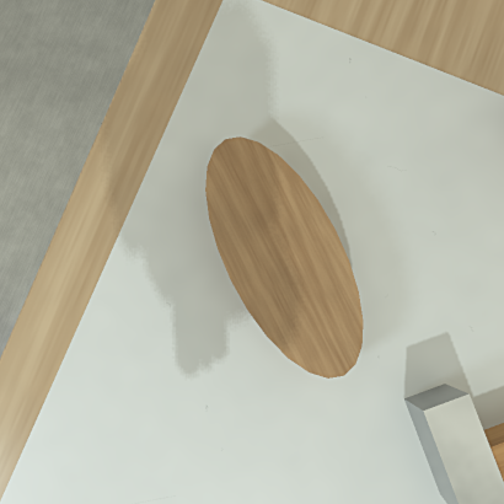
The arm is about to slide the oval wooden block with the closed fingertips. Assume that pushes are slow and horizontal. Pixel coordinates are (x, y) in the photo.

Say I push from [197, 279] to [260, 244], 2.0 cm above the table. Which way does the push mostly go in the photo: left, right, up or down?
right

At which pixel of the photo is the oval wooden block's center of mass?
[281, 257]

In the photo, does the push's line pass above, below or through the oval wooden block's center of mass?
Above it

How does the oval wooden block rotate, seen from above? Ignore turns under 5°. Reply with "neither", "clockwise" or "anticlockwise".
clockwise
